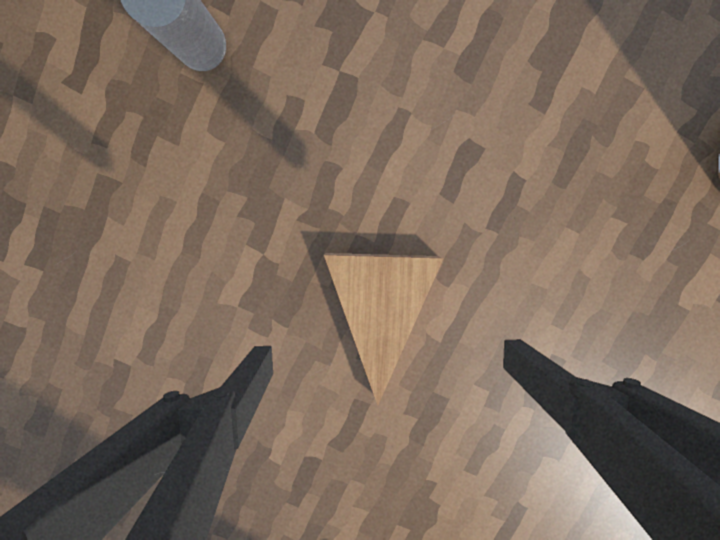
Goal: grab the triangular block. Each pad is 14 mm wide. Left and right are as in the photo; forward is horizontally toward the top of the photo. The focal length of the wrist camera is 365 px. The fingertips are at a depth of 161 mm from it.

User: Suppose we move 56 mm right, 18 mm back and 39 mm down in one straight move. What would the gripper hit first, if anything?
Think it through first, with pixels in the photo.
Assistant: Path of the gripper's tip: (388, 357) to (481, 358)
Height above the table: 81 mm to 42 mm
Nothing is in the way.
Answer: Nothing

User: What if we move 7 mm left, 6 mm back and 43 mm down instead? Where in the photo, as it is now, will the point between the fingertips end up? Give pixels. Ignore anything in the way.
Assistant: (368, 336)

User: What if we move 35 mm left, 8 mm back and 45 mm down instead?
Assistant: (317, 339)

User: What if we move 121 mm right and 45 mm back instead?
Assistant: (644, 445)

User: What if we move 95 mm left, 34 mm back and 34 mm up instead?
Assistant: (133, 486)
